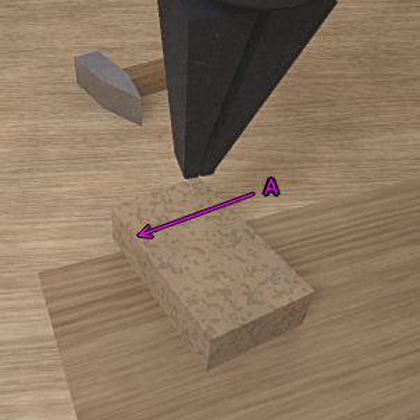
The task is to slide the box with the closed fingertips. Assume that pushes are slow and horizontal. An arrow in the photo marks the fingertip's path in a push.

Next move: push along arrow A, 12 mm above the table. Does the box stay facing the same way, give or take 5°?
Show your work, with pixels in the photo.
The push goes from (253, 194) to (139, 235).
In the photo, it goes mostly left.
The center of mass is at (202, 262).
The push's line passes above the center of mass.
Pushing left, above the center of mass, turns it counterclockwise.
Answer: No
